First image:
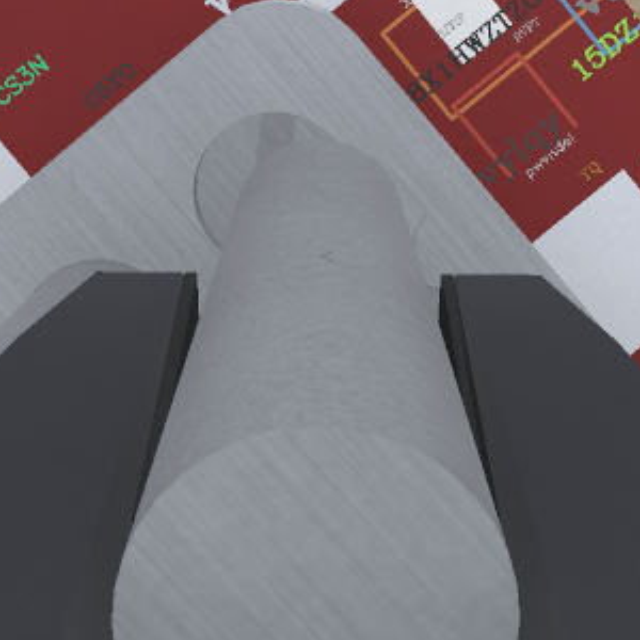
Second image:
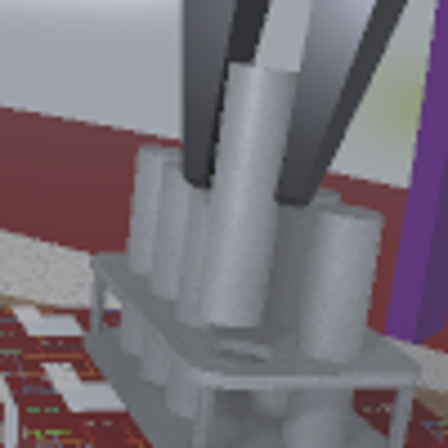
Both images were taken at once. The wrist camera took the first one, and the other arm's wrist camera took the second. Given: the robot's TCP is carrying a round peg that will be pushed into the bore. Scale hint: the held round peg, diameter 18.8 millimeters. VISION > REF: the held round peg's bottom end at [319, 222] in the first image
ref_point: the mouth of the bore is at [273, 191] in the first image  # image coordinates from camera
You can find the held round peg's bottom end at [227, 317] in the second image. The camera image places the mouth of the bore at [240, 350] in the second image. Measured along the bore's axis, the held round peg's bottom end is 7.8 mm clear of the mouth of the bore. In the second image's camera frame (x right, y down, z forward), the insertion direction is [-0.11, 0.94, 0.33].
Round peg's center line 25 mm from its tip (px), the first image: [318, 298]
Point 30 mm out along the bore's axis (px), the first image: [258, 250]
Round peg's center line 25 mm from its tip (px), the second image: [241, 229]
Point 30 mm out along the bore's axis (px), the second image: [254, 245]
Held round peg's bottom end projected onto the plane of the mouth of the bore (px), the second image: [224, 344]
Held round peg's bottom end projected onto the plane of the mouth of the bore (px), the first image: [319, 209]
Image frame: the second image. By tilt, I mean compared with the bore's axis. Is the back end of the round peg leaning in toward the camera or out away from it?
away
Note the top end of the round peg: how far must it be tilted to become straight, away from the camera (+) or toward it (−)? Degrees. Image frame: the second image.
-3°
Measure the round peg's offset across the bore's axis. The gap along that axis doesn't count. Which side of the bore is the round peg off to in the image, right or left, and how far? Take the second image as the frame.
Left, 5 mm
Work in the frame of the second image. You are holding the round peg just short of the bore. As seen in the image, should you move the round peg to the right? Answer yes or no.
Yes
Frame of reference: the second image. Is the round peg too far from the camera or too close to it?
Too far from the camera, by 4 mm.
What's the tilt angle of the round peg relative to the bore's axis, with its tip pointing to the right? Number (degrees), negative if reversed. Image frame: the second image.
-1
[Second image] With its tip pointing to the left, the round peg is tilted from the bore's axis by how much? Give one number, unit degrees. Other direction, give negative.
1
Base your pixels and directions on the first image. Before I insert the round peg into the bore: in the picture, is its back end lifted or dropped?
Dropped
